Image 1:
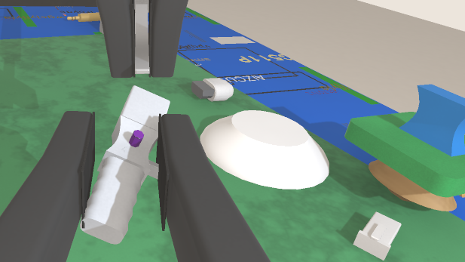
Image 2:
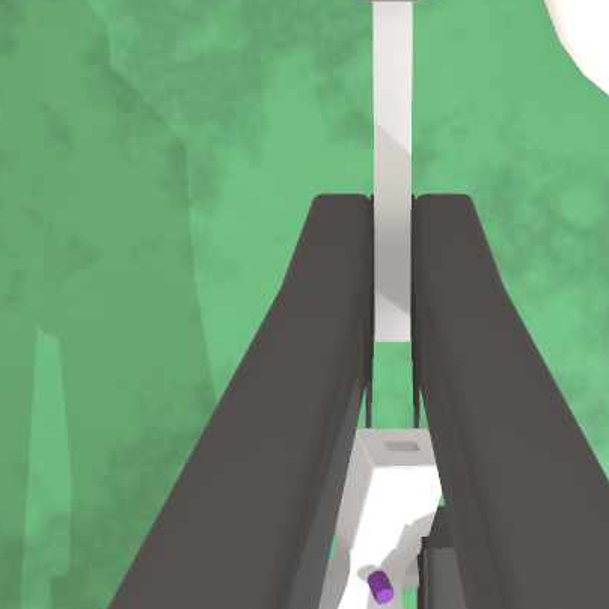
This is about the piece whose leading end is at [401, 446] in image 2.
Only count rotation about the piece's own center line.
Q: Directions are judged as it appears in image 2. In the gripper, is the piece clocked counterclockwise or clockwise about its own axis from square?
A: counterclockwise

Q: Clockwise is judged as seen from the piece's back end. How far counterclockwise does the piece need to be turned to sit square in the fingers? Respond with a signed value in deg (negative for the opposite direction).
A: 18

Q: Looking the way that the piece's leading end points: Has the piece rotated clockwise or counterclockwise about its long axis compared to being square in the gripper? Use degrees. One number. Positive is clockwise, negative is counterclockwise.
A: 18

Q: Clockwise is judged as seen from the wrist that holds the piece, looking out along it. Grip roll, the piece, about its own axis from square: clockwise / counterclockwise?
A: clockwise
